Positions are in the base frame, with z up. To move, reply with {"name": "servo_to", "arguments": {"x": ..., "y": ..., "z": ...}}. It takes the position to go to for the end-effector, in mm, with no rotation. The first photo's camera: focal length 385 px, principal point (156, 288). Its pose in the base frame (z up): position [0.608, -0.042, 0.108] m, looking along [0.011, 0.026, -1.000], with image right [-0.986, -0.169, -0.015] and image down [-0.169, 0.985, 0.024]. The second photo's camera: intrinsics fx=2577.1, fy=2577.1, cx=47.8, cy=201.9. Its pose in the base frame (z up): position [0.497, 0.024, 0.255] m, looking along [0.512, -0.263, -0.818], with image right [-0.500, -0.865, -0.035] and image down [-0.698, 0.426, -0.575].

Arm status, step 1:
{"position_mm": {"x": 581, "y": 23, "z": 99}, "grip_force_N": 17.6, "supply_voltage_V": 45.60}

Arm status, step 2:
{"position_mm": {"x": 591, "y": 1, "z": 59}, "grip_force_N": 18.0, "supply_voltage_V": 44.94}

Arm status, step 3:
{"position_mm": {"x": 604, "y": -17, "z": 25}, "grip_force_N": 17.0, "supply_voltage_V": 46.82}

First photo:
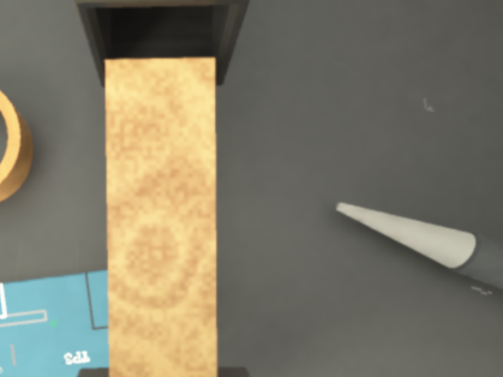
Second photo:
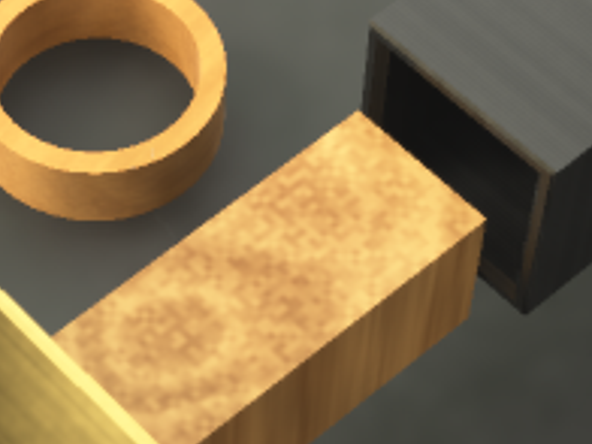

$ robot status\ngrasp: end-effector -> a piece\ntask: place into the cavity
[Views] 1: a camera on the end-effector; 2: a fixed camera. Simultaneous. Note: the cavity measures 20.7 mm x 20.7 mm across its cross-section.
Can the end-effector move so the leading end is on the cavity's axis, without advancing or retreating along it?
{"name": "servo_to", "arguments": {"x": 604, "y": -17, "z": 30}}

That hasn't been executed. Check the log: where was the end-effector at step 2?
{"x": 591, "y": 1, "z": 59}
